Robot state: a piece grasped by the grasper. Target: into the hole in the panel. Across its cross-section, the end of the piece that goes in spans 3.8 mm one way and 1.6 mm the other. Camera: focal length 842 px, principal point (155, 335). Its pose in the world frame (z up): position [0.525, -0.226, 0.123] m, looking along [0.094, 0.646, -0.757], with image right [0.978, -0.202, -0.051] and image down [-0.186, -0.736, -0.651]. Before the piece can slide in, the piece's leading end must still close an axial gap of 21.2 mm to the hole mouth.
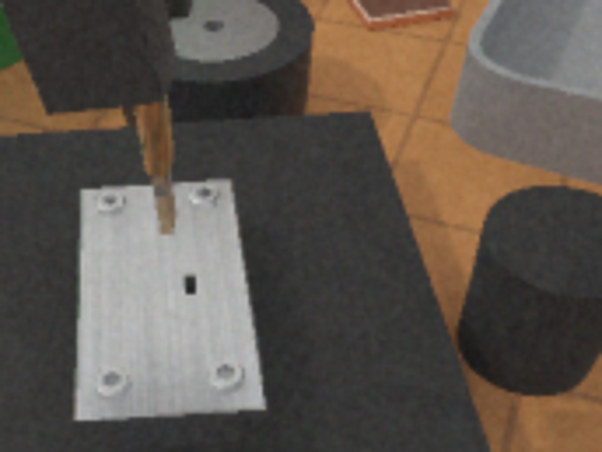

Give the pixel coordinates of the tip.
(168, 225)
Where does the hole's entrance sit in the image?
(190, 284)
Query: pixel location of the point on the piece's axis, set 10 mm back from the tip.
(160, 169)
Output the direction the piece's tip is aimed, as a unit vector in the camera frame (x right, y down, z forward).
[0.11, 0.60, 0.79]
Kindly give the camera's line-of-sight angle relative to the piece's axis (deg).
45.1 degrees
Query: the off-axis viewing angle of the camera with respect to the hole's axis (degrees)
44.1 degrees
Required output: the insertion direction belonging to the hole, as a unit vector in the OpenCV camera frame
[0.05, 0.65, 0.76]
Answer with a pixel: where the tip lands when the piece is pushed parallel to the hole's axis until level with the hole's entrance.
(174, 328)
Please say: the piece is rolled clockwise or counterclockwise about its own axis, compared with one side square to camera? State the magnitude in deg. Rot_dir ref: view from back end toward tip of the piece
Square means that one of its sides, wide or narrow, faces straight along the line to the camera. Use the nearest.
Hard to tell from this view: somewhere between 43.0 degrees clockwise and 5.0 degrees counterclockwise. I'd look again from closer, or from another side.
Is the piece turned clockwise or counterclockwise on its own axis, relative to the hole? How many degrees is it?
Can't tell exactly from this view: probably between 26.0 degrees clockwise and 22.0 degrees counterclockwise. I'd look again from closer, or from another side.
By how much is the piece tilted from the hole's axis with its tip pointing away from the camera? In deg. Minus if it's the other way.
3.1
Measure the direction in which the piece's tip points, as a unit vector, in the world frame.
[0.07, 0.04, -1.00]
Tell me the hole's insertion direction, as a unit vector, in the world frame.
[0.00, 0.00, -1.00]
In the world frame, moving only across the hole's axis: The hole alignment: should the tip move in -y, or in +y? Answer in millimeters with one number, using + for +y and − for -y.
9
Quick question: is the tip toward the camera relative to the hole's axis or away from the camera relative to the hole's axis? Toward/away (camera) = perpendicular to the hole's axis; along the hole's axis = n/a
toward
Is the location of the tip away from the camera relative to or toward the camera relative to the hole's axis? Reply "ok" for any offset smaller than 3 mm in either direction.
toward
